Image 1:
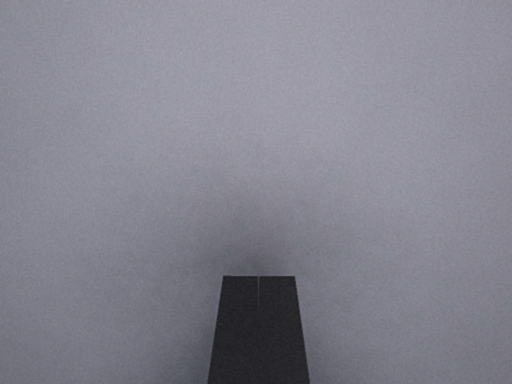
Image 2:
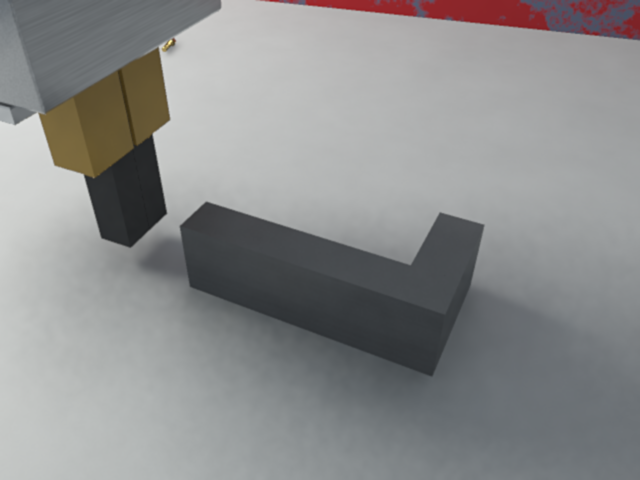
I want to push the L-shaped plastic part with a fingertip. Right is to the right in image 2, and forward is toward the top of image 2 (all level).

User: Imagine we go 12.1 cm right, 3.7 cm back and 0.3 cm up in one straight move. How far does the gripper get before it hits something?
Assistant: About 3.0 cm
